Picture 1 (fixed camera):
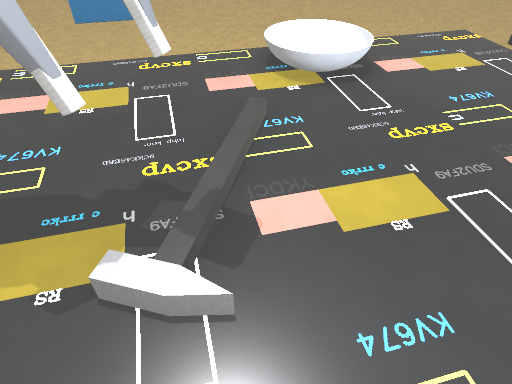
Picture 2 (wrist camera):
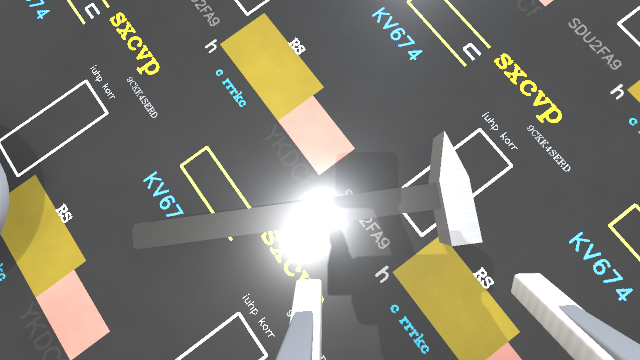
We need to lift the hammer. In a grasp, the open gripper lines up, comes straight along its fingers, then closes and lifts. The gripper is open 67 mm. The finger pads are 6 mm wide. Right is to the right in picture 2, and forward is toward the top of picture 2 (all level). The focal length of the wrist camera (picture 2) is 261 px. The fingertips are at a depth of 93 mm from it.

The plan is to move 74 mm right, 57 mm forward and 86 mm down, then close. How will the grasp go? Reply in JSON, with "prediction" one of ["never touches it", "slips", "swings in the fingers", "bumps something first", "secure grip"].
{"prediction": "secure grip"}

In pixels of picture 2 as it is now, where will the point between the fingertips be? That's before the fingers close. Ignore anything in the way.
(479, 167)

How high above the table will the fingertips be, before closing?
17 mm

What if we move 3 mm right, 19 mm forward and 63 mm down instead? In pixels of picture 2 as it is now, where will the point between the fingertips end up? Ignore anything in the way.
(385, 223)

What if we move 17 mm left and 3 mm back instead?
(368, 293)

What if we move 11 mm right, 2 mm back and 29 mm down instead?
(418, 272)

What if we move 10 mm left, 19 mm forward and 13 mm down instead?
(378, 229)

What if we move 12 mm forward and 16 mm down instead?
(402, 244)

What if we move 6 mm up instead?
(422, 291)

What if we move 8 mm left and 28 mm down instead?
(379, 268)

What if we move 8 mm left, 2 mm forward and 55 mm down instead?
(369, 255)
